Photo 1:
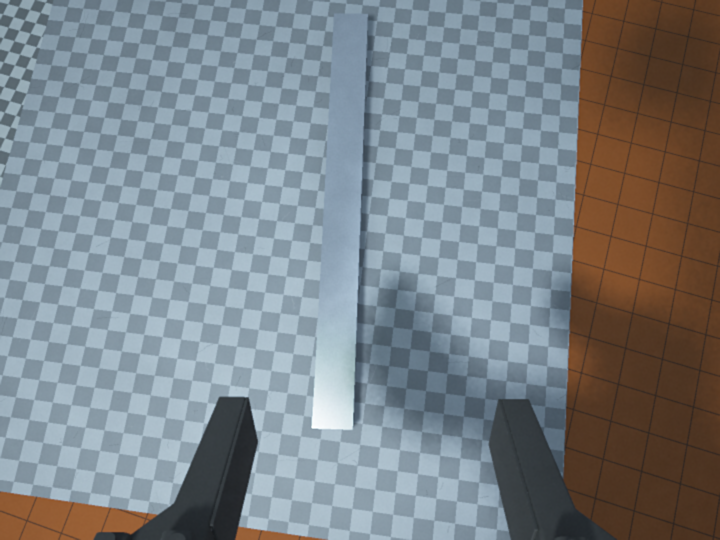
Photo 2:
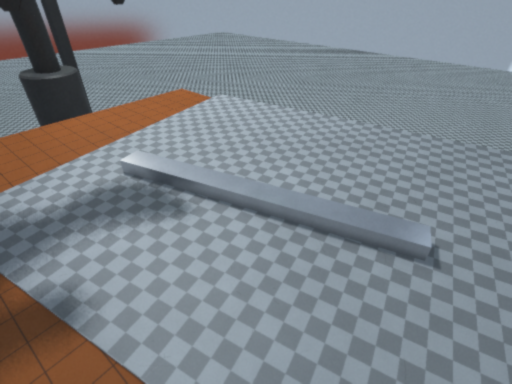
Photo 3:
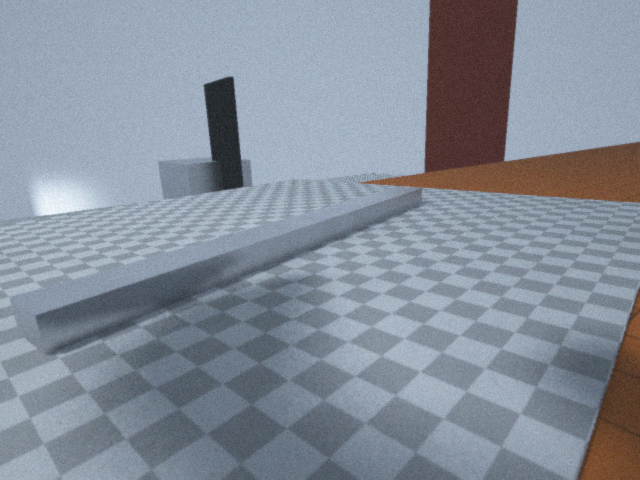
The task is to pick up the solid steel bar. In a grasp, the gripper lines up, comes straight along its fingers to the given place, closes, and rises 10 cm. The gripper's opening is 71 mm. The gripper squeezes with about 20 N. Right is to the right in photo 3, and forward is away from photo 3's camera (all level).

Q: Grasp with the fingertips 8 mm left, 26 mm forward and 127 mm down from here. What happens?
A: It swings in the fingers, since they grip too far from its center of mass.
